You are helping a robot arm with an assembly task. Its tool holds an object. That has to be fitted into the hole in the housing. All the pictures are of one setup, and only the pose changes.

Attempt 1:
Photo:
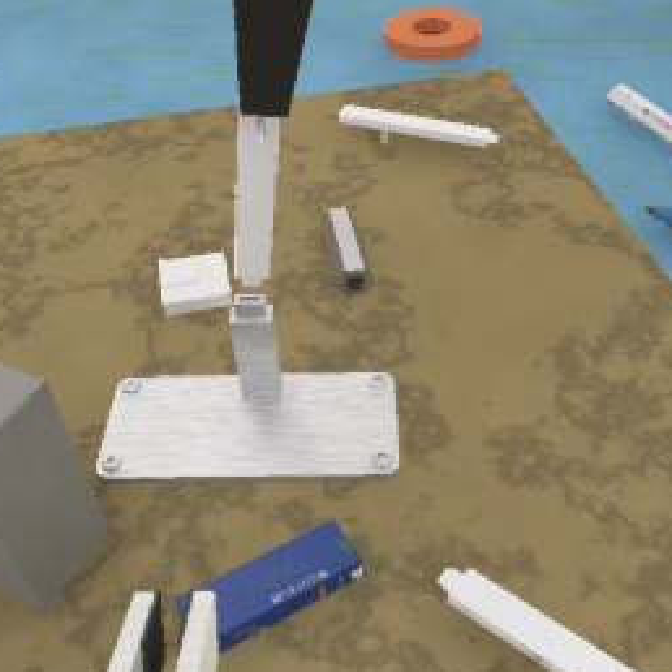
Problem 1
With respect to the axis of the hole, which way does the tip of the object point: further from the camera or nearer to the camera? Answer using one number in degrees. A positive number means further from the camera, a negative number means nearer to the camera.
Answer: +2
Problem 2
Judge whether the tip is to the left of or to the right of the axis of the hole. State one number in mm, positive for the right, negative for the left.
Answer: +1.3

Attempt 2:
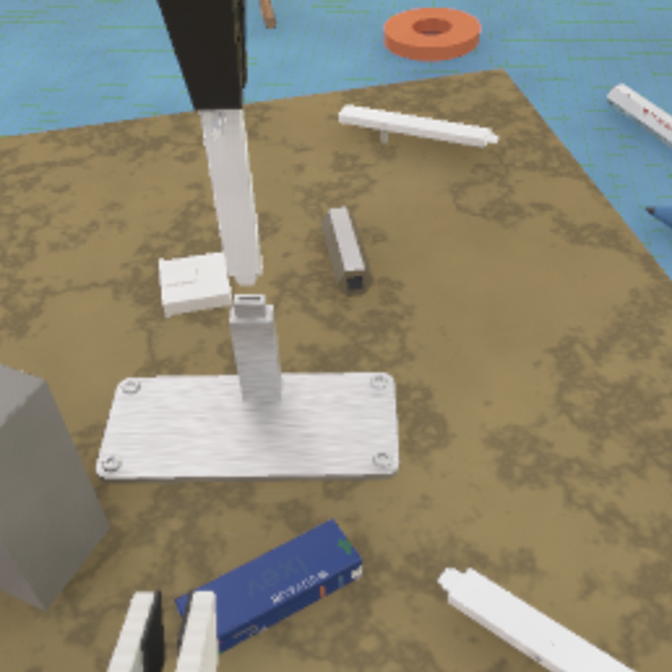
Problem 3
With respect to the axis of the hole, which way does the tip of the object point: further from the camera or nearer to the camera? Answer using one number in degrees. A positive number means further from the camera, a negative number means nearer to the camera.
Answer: 0
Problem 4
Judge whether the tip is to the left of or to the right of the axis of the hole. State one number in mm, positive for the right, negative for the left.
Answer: 0.0

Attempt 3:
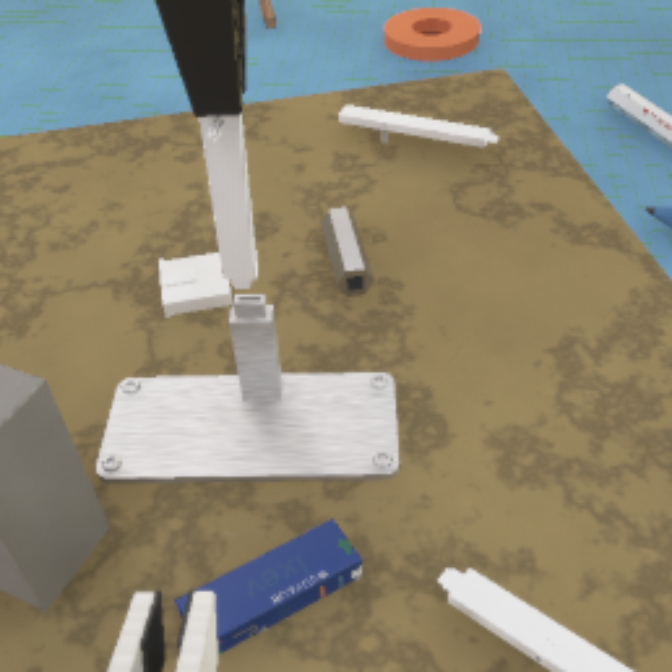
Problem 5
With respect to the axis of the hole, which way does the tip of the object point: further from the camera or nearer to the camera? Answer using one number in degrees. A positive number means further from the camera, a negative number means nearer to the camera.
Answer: -1
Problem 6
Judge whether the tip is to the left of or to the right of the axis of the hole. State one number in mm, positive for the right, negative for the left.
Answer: -1.7

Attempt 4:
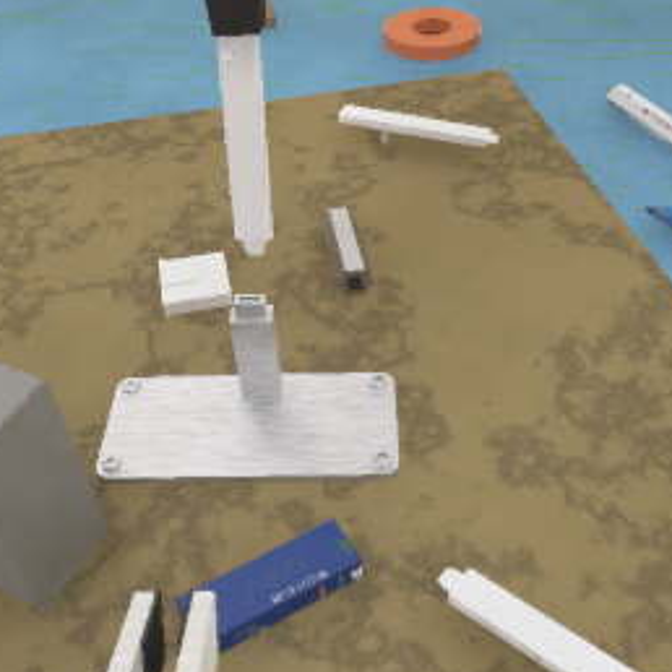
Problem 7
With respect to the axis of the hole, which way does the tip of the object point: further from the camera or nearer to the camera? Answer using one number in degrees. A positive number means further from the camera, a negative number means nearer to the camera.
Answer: -15
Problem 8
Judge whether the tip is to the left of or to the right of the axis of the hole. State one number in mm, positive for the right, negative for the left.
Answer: +3.9

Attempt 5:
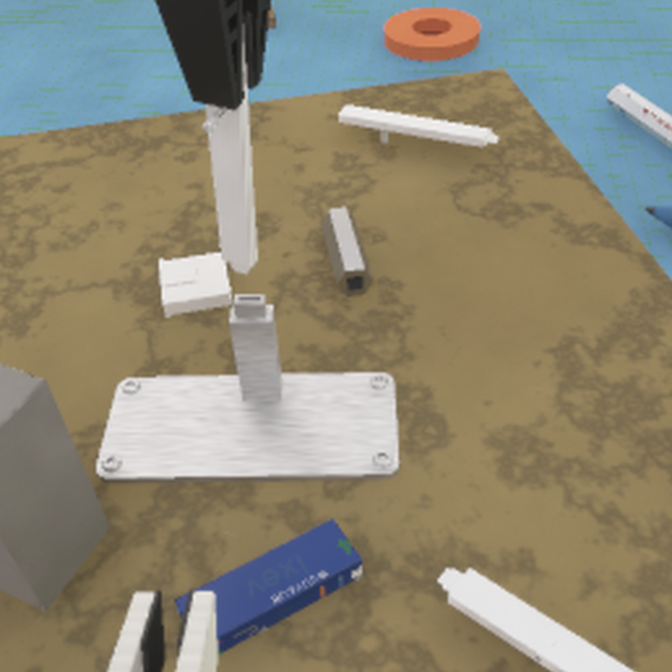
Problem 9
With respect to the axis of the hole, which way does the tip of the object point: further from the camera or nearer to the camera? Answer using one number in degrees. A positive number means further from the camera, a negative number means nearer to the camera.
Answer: +3
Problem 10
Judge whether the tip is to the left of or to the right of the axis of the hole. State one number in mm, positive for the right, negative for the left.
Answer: -1.3

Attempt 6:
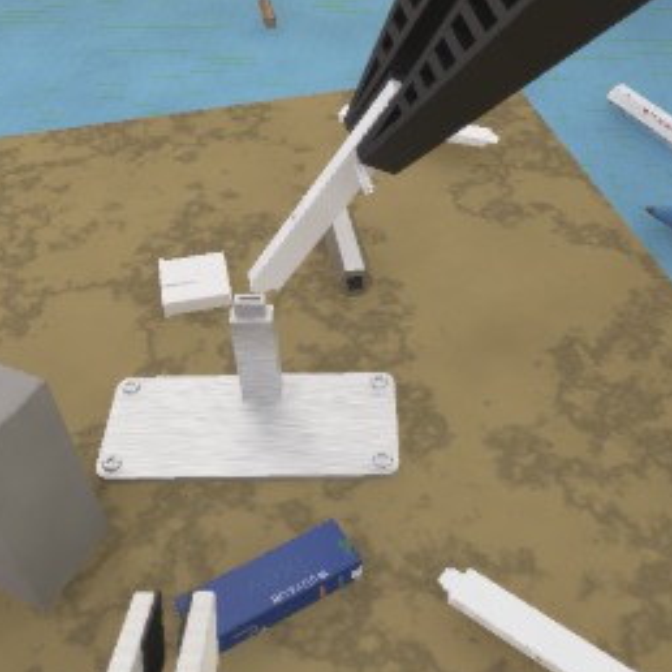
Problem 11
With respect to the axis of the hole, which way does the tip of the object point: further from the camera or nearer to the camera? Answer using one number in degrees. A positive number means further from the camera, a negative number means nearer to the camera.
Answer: +10
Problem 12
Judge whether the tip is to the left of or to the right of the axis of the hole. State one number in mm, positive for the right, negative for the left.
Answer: +2.5

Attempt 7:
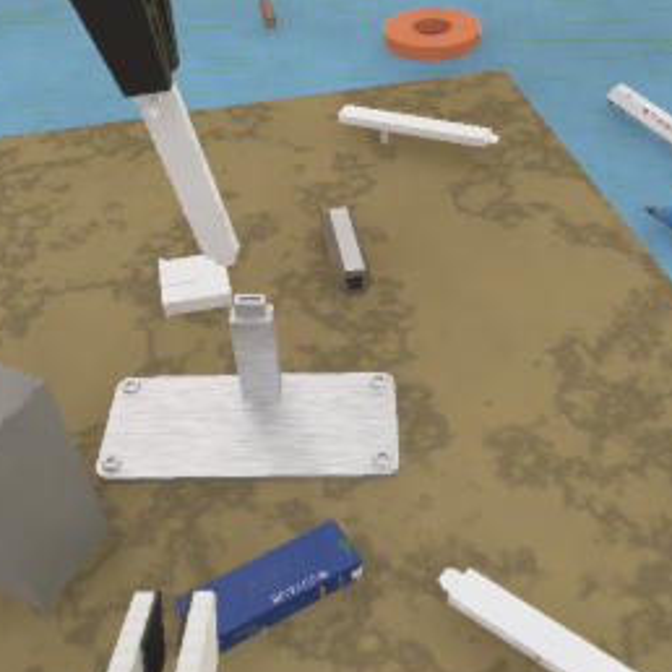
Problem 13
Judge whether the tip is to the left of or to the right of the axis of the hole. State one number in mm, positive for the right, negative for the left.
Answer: -5.0
